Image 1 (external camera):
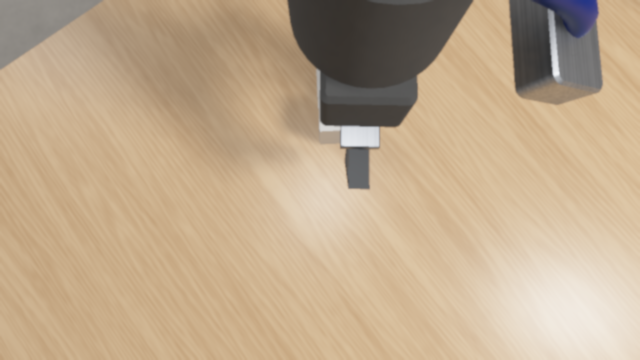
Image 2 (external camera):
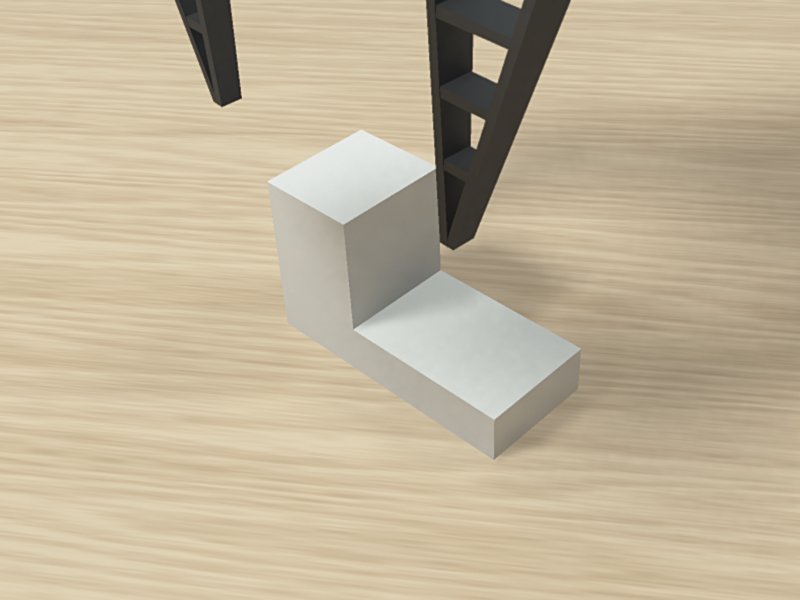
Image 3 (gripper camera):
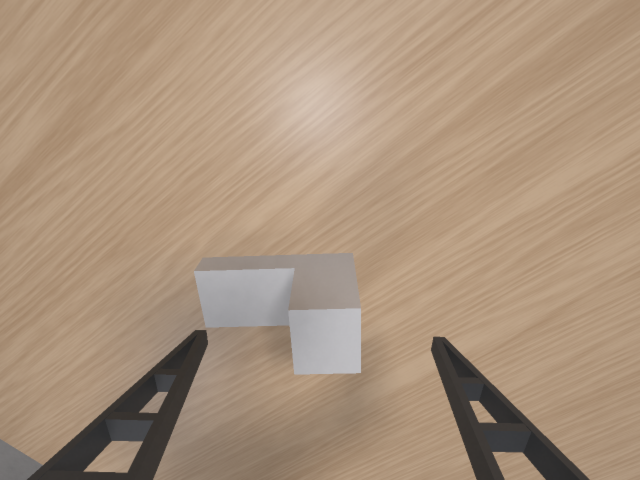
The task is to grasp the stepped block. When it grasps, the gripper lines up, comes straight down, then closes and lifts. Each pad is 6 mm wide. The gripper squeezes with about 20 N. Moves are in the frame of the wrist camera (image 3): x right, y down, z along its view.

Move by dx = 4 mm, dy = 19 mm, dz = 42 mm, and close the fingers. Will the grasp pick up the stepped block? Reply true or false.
false

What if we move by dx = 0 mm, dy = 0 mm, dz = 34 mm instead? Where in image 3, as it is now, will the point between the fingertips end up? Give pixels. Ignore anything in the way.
(319, 319)

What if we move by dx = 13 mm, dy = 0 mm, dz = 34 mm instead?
(348, 319)
